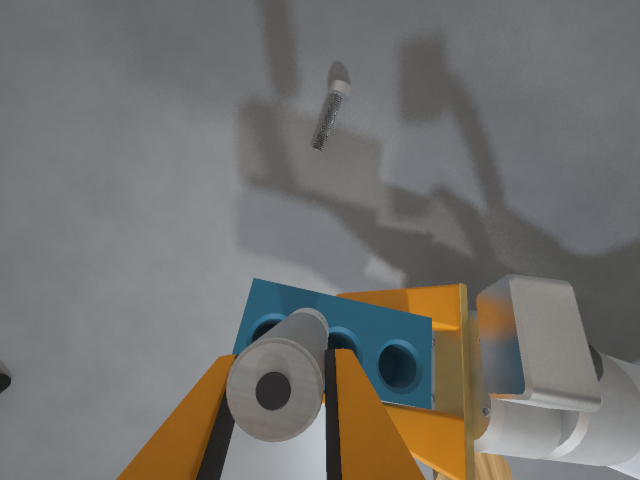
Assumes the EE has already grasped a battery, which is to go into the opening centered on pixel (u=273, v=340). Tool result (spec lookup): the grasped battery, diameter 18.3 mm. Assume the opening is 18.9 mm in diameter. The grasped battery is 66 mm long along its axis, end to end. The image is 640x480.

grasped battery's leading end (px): (306, 330)
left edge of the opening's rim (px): (251, 340)
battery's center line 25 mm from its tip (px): (299, 343)
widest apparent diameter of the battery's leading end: 46 px
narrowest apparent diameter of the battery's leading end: 44 px
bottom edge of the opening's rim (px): (272, 364)
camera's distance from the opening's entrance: 12.9 cm

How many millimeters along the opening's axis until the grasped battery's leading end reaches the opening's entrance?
Can't tell exactly when looking along the axis: about 0 to 14 mm. A side view would settle it.
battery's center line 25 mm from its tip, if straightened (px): (318, 323)
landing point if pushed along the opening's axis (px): (303, 331)

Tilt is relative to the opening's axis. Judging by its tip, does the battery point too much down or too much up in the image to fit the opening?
up

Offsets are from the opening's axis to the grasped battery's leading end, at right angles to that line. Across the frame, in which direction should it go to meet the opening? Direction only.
left

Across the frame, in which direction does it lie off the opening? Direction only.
right

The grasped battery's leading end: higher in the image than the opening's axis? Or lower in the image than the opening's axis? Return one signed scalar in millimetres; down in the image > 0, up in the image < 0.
-3.7

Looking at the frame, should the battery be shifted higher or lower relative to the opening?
Lower

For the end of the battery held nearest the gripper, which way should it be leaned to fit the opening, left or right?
right

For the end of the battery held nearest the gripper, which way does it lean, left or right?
left
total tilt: 19.8°
